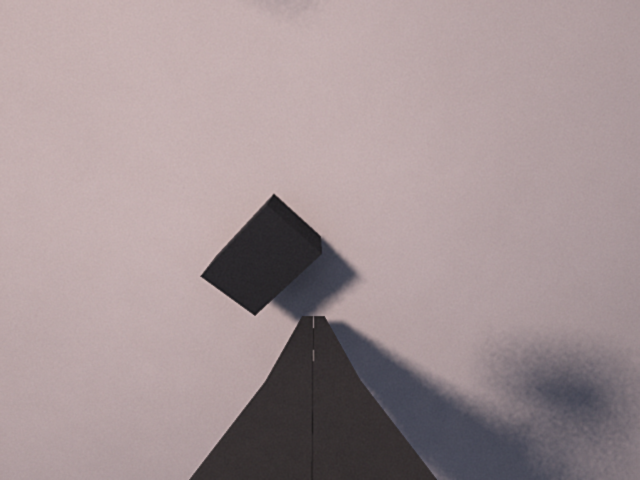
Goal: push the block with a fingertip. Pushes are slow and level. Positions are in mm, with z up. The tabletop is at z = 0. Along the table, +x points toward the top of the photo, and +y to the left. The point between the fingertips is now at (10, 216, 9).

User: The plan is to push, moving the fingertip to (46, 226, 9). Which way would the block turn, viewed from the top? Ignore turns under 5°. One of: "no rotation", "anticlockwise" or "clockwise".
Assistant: anticlockwise
